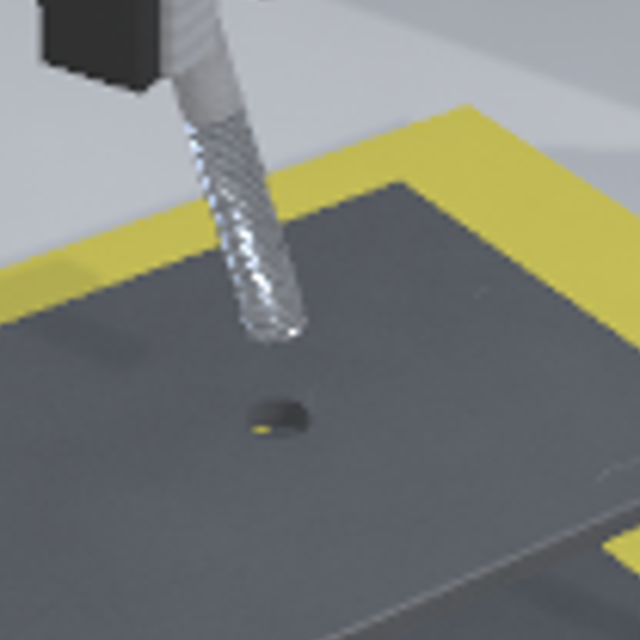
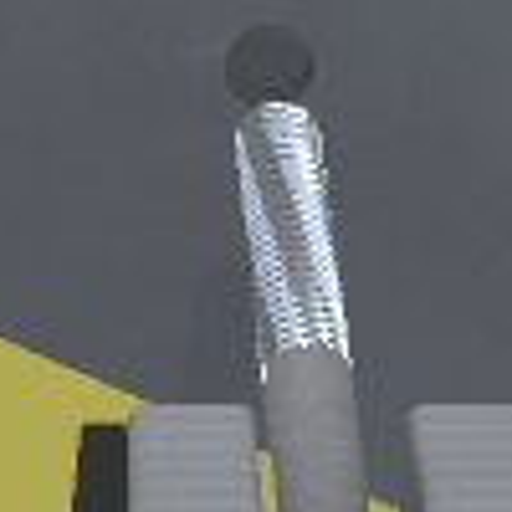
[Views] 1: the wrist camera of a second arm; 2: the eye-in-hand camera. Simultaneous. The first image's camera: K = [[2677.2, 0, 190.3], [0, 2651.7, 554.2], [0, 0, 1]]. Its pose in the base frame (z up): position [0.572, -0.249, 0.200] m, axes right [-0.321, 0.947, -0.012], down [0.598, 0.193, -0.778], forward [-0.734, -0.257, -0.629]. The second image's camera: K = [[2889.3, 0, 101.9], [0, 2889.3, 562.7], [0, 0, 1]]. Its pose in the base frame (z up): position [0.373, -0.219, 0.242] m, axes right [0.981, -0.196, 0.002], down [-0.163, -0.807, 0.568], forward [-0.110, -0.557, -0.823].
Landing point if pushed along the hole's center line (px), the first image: (277, 418)
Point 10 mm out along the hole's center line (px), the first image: (278, 334)
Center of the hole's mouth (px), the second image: (269, 66)
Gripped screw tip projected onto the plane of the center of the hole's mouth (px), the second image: (269, 66)

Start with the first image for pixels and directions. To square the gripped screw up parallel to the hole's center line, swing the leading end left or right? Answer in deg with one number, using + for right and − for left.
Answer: -15.1

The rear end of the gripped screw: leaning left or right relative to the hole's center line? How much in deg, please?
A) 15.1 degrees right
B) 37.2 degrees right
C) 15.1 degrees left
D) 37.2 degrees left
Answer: C
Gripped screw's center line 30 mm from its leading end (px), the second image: (314, 444)
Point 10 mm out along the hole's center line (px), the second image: (276, 126)
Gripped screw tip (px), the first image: (278, 328)
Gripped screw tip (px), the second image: (276, 131)

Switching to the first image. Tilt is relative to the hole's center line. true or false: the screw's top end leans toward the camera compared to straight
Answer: false

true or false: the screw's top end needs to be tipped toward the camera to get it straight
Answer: true
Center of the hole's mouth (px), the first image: (277, 418)
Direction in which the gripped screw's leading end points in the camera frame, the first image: [0.27, 0.81, 0.52]
